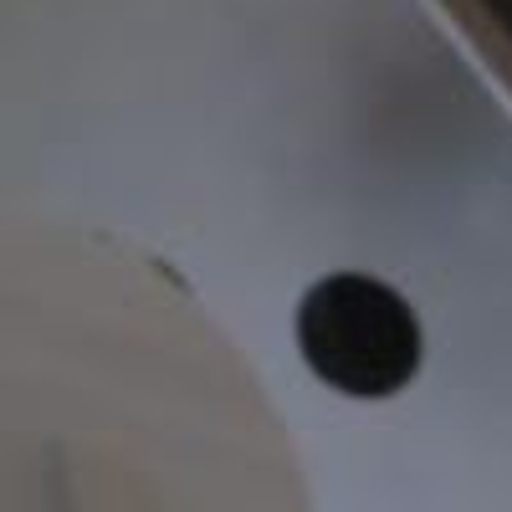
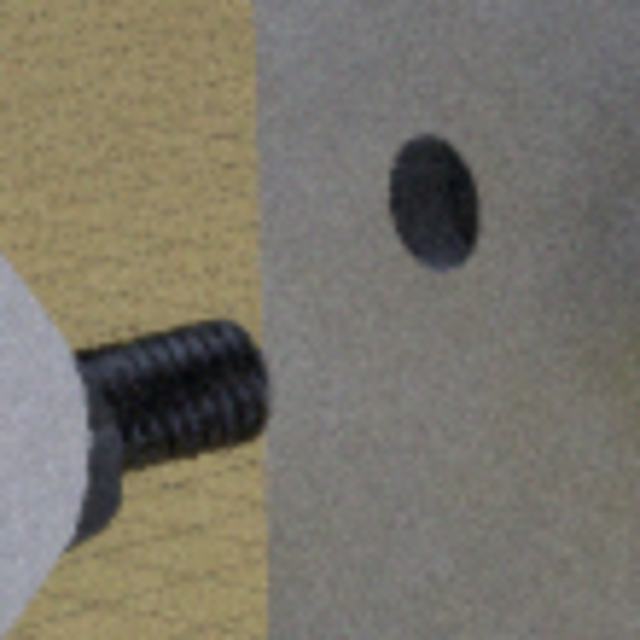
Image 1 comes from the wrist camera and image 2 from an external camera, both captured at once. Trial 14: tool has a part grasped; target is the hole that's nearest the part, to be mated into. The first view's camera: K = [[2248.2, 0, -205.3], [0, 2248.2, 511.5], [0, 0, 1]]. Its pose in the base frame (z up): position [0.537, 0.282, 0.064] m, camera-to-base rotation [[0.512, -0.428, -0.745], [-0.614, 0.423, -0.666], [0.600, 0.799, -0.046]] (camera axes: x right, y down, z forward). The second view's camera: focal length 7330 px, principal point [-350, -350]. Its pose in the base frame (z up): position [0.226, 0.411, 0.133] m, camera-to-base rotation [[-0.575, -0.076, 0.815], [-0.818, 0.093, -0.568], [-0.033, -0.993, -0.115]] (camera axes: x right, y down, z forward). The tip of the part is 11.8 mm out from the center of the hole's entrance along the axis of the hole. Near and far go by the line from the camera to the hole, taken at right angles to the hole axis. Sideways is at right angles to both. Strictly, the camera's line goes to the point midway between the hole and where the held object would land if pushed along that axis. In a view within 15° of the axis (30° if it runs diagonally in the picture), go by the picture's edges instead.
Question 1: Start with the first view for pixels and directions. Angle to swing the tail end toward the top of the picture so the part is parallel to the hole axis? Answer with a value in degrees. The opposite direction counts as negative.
-3.4
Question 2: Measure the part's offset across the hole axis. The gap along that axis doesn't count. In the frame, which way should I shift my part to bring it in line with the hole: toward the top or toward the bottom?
bottom
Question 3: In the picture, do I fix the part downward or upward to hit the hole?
Fix it downward in the picture.
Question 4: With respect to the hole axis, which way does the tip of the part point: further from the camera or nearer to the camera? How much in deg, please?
further, 4.5°
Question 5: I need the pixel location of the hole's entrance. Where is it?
[357, 336]
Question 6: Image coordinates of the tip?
[143, 319]
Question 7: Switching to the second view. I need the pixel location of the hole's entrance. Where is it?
[434, 203]
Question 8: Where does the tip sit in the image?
[236, 380]
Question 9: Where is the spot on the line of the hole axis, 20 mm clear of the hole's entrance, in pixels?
[91, 265]
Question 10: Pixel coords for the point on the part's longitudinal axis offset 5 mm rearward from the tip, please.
[144, 402]
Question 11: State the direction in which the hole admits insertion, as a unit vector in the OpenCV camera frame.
[0.82, -0.09, 0.57]
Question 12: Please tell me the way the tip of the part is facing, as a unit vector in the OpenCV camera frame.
[0.86, -0.15, 0.50]
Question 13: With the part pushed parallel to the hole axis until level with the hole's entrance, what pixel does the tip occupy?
[435, 341]
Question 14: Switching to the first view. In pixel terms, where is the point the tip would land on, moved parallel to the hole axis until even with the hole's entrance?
[274, 225]
